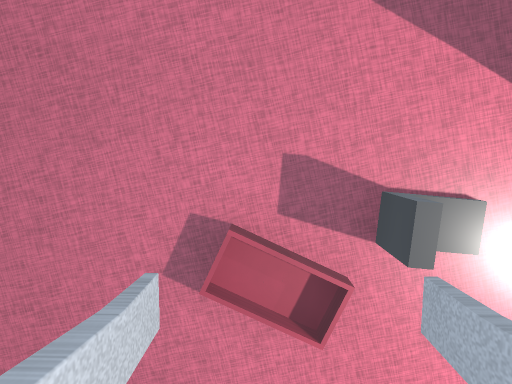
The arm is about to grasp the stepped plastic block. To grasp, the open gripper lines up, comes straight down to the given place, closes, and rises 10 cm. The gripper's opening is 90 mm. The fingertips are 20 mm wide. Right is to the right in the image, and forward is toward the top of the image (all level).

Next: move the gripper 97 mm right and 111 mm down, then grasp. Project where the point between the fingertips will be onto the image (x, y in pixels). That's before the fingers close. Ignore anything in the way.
(421, 232)

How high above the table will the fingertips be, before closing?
60 mm

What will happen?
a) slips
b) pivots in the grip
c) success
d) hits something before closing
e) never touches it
c
